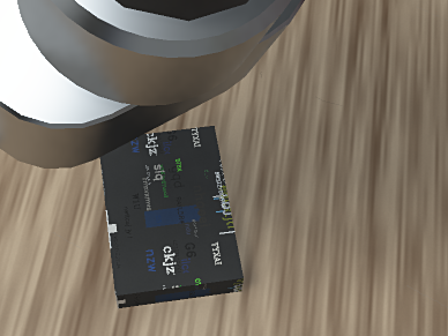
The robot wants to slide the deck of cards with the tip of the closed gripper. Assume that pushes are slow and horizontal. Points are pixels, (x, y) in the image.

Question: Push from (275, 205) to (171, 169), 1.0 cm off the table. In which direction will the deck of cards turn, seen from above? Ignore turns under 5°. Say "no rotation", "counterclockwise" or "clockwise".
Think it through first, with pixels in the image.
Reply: In the image, it goes mostly left.
The center of mass is at (167, 213).
The push's line passes above the center of mass.
Pushing left, above the center of mass, turns it counterclockwise.
Answer: counterclockwise
